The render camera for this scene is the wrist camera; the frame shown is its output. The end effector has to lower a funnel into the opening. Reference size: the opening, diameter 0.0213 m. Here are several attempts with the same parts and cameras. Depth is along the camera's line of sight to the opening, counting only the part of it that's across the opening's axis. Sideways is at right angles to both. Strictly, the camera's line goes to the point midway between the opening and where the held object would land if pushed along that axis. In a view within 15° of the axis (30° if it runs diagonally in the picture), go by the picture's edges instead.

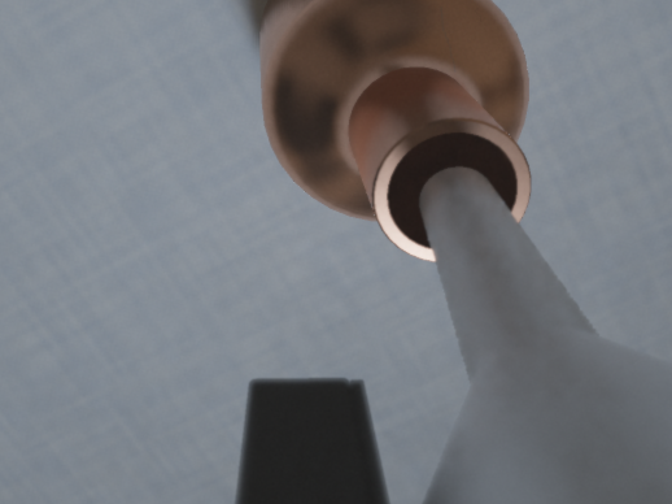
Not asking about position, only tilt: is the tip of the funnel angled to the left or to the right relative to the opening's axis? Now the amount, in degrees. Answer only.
Right, 2.9°

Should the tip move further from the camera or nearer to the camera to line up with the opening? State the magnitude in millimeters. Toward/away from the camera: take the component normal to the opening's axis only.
0 mm

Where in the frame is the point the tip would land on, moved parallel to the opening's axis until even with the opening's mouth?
[451, 191]

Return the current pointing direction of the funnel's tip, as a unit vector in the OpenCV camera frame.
[0.05, -0.31, 0.95]

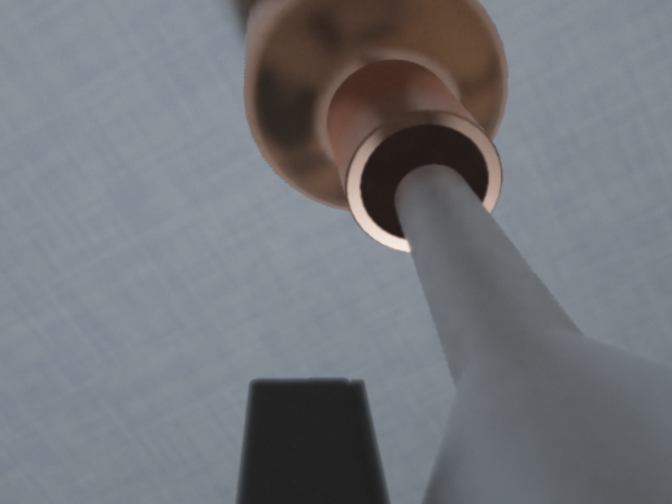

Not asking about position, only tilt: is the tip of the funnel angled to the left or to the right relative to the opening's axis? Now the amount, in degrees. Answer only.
0.0°

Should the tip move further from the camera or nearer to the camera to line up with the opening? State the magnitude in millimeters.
0 mm

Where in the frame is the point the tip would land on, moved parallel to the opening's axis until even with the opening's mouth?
[424, 184]

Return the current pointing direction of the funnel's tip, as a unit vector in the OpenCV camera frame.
[0.00, -0.32, 0.95]

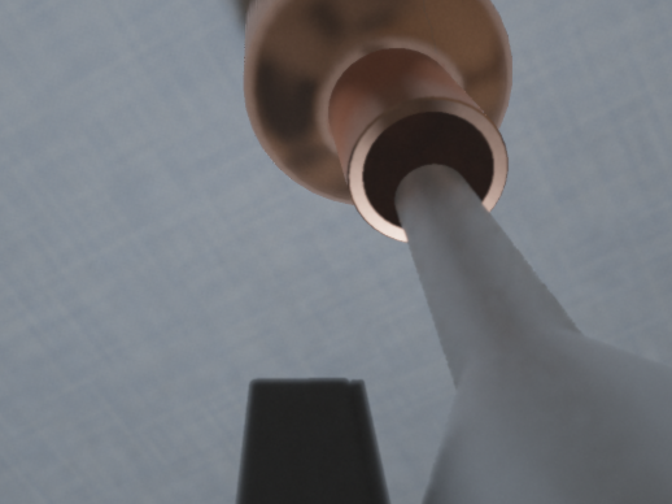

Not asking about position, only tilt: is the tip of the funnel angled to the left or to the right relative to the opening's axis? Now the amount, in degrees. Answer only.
Right, 0.1°

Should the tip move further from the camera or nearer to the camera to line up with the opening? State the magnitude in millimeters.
Nearer, 2 mm

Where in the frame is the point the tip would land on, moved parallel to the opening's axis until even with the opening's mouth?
[427, 189]

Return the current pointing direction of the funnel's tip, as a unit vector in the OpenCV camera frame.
[0.00, -0.32, 0.95]

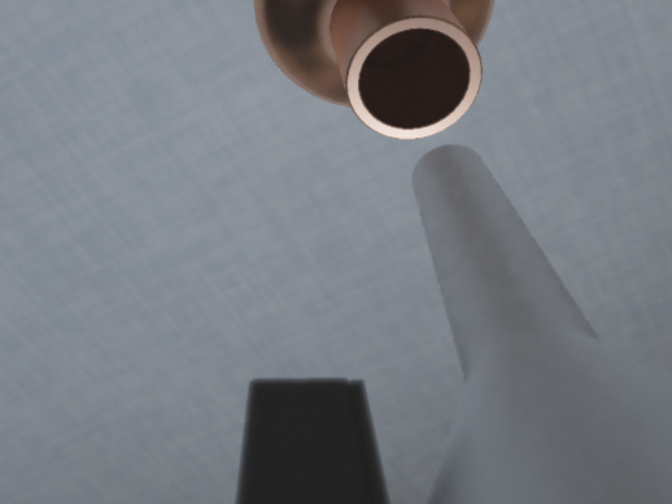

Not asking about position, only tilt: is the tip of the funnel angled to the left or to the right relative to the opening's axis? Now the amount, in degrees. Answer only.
Right, 0.4°

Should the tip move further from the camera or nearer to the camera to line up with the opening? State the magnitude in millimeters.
Nearer, 3 mm

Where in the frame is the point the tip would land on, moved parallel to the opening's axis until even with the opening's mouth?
[412, 97]

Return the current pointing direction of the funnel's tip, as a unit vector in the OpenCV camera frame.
[0.03, -0.39, 0.92]

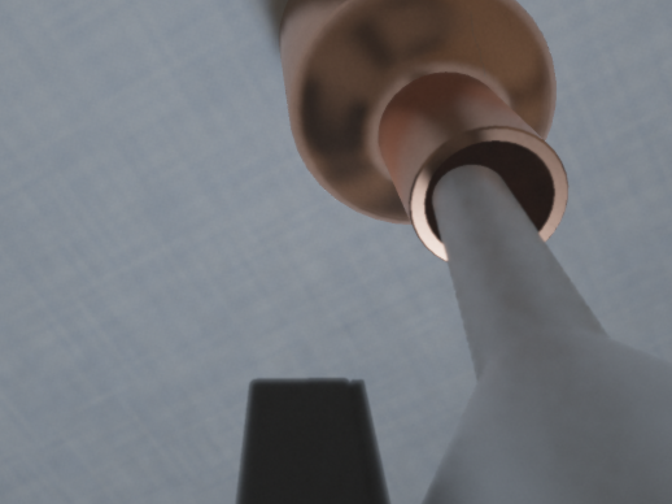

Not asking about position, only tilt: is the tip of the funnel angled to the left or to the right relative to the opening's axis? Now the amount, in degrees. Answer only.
Right, 4.2°

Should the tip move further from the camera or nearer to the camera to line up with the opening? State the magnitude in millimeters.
Further, 4 mm

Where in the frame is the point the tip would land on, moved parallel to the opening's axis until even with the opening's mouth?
[464, 189]

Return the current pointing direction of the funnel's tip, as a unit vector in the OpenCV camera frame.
[0.08, -0.31, 0.95]

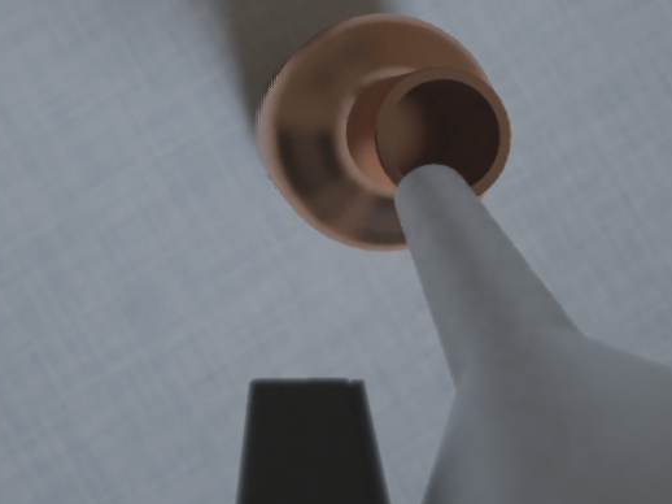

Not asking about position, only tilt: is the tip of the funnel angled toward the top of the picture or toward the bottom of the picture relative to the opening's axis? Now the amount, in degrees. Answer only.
Up, 20.7°

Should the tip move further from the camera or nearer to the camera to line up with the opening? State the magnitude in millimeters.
Further, 6 mm

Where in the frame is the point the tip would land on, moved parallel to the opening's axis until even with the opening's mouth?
[400, 186]

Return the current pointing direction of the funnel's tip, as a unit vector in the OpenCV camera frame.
[0.00, -0.32, 0.95]
